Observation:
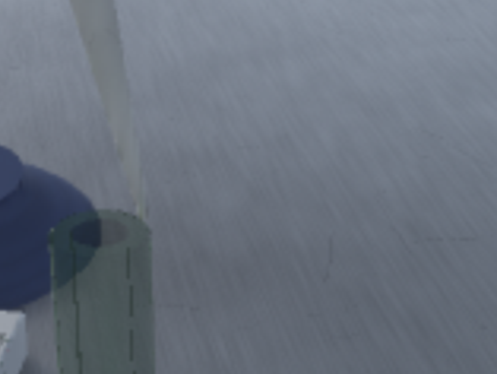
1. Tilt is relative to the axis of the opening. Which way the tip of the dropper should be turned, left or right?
It should be turned to the left.

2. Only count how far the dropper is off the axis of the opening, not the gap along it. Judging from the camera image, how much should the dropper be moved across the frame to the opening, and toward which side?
6.4 mm toward the left

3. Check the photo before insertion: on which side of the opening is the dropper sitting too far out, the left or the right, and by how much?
The right, 6.4 mm

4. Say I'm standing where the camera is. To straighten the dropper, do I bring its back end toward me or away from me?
Away

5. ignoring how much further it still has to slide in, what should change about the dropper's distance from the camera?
make it farther

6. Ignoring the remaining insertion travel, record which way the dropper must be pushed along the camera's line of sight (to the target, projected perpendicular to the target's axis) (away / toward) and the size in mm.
Away, 1.5 mm

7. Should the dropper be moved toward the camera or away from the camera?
away from the camera
